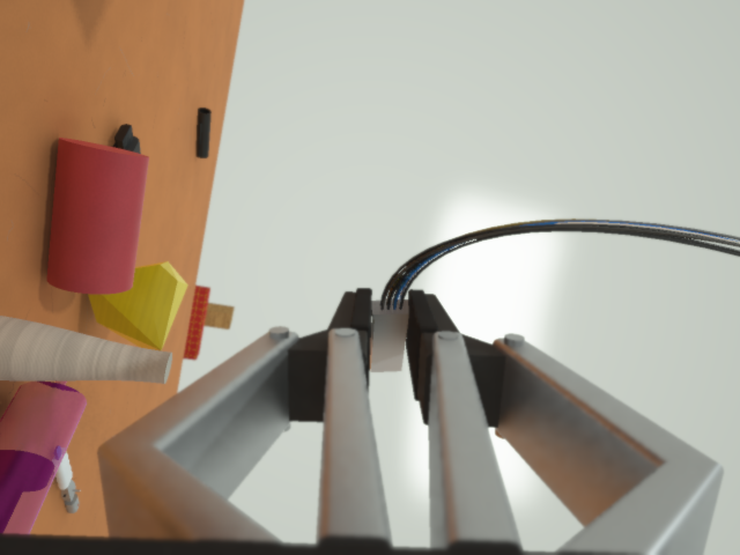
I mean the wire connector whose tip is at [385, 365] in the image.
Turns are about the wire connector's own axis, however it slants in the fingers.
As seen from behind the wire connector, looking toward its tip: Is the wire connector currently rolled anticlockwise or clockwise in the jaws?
anticlockwise
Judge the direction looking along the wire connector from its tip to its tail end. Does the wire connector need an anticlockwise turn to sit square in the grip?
yes
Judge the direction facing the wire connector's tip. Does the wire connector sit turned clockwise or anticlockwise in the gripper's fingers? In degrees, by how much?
7° clockwise
